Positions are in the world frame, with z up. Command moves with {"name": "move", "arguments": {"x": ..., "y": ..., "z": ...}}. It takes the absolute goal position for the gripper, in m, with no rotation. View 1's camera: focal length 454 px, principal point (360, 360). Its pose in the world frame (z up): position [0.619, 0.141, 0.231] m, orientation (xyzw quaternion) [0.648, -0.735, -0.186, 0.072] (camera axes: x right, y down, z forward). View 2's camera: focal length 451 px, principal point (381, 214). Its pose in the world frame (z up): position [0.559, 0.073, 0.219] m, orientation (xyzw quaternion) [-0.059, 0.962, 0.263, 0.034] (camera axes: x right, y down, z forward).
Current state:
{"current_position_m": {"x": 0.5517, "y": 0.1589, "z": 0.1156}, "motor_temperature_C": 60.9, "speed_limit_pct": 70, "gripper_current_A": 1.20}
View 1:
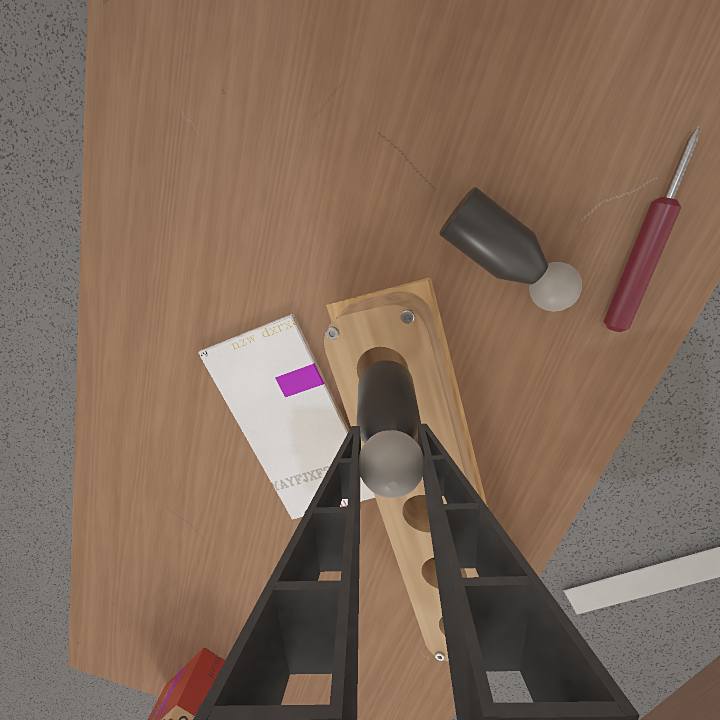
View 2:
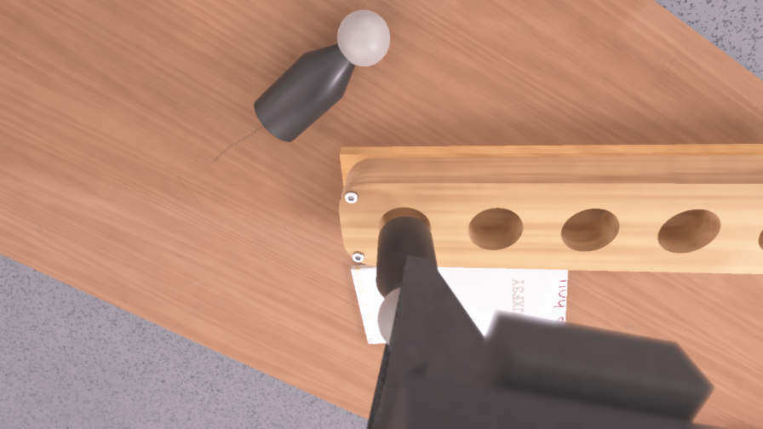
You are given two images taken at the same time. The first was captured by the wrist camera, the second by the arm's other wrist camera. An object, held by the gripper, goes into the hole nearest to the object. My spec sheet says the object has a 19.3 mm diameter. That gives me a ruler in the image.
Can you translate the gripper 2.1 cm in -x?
{"name": "move", "arguments": {"x": 0.5307, "y": 0.1589, "z": 0.1156}}

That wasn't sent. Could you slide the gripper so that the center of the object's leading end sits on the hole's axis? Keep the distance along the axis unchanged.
{"name": "move", "arguments": {"x": 0.5520, "y": 0.1622, "z": 0.1153}}
